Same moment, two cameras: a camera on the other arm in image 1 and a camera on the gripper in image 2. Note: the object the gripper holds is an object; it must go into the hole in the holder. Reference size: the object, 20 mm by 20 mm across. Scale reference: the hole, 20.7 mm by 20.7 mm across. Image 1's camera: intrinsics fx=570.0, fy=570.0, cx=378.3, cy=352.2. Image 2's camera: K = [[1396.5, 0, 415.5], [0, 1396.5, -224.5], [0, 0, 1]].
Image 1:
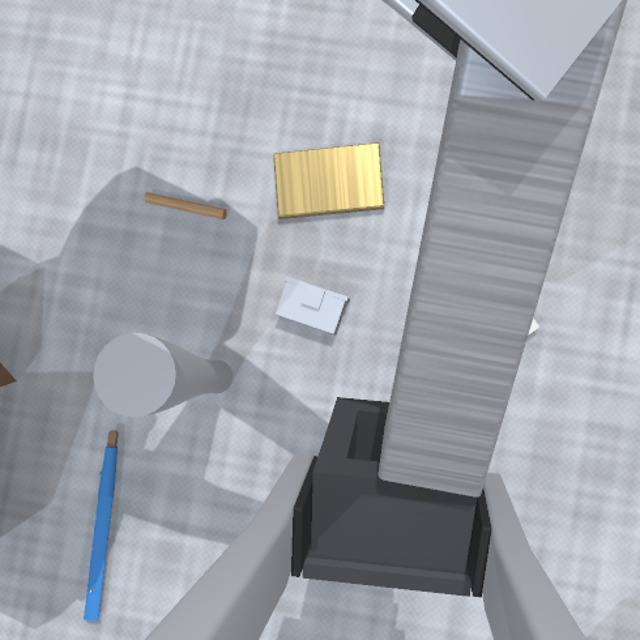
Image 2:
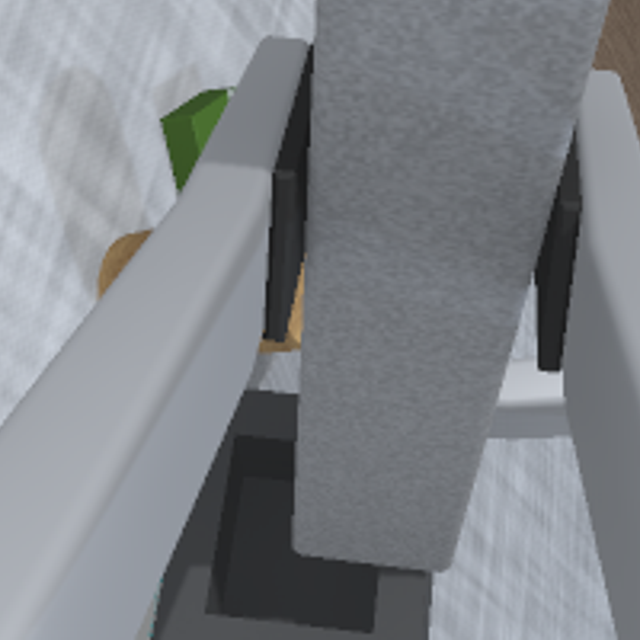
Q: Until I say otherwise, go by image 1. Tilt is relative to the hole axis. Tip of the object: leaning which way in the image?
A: Left

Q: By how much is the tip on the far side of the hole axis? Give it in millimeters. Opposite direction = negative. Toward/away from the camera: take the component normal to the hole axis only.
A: -9.0

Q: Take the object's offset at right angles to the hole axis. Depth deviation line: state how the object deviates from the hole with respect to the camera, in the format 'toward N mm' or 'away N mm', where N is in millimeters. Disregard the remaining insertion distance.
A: toward 9.0 mm

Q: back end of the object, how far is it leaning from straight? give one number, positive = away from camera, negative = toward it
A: -2°
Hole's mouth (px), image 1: [399, 437]
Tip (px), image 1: [429, 458]
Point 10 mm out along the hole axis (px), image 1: [402, 397]
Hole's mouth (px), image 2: [301, 529]
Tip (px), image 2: [379, 478]
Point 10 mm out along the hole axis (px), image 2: [299, 509]
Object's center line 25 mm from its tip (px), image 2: [392, 398]
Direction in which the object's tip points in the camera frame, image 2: [-0.08, 0.72, 0.69]
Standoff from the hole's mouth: 1.3 mm
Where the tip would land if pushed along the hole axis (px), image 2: [379, 481]
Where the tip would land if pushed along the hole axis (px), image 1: [429, 463]
